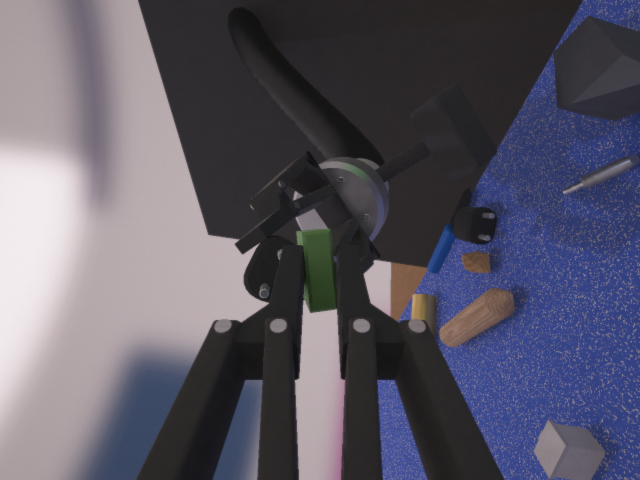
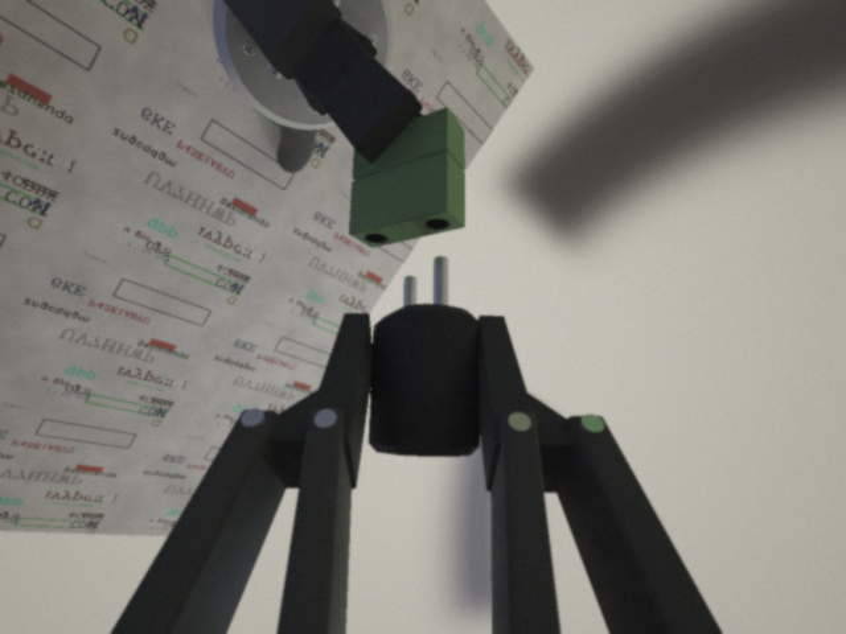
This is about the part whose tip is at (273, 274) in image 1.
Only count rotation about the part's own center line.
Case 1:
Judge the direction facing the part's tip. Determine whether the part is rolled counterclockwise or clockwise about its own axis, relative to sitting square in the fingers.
counterclockwise
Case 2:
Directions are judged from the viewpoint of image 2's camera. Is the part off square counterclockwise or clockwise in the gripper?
clockwise
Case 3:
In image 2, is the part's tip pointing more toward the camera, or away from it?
away
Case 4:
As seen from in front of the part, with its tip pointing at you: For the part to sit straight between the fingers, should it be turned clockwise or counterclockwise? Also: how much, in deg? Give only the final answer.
clockwise, 28 degrees
